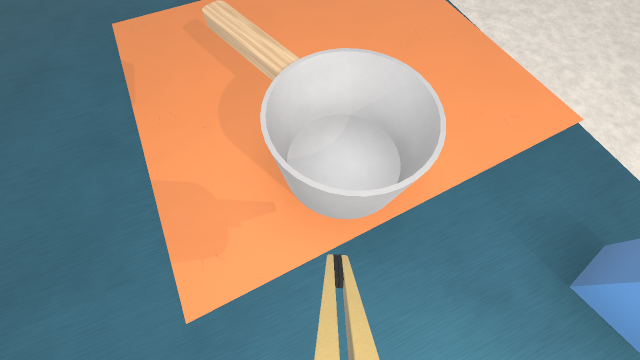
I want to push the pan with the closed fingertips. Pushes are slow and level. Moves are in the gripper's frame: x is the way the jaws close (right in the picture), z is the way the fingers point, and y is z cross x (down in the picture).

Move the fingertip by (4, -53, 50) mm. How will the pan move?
It slides along with almost no turn.

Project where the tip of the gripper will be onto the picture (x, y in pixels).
(343, 145)

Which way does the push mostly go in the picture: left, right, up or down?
up

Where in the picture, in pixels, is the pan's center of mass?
(340, 139)

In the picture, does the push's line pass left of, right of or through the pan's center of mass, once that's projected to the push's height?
Through it
